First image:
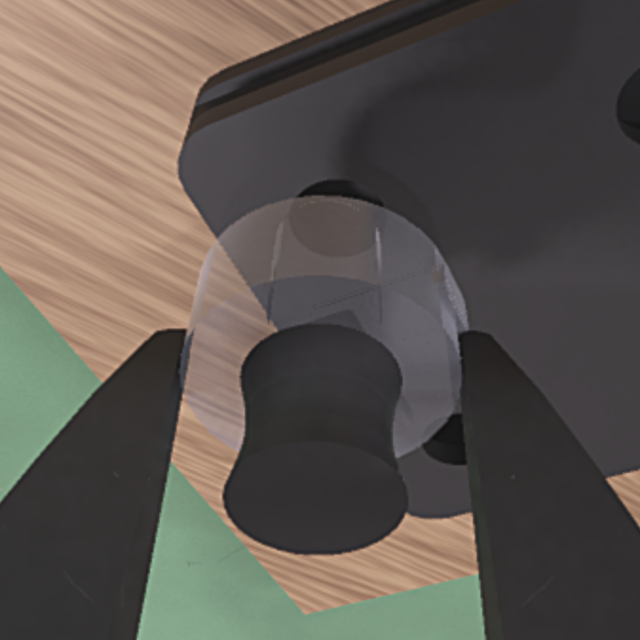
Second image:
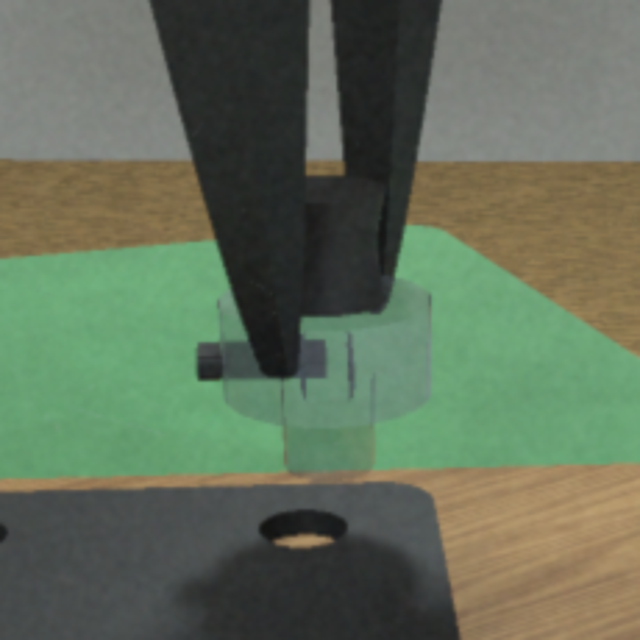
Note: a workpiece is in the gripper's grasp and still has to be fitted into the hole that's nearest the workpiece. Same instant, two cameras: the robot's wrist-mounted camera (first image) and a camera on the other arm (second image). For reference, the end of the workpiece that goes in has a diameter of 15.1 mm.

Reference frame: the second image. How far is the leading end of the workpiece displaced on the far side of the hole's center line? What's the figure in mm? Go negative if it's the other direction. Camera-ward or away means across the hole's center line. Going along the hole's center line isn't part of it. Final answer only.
-0.9
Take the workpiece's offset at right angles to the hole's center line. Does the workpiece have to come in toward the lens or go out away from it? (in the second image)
out
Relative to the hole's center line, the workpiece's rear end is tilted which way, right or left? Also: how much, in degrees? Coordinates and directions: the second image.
0°
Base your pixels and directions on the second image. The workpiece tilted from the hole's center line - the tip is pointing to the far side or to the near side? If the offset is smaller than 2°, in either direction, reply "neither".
neither
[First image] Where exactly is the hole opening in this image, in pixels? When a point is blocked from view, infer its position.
(337, 219)
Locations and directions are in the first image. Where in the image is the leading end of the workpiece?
(328, 240)
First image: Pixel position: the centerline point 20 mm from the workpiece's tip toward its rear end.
(323, 337)
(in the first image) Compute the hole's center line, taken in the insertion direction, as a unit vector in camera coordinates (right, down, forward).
[0.01, -0.60, 0.80]
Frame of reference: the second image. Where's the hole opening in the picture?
(303, 527)
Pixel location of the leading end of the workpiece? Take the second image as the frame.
(329, 465)
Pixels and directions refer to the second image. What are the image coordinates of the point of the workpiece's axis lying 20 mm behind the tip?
(326, 348)
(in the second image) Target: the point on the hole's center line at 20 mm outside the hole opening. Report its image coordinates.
(298, 415)
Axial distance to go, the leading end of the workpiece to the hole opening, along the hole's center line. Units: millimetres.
11.6 mm
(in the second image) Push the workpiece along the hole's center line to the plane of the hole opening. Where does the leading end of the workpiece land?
(331, 529)
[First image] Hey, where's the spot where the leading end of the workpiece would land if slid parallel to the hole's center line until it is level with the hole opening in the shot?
(330, 194)
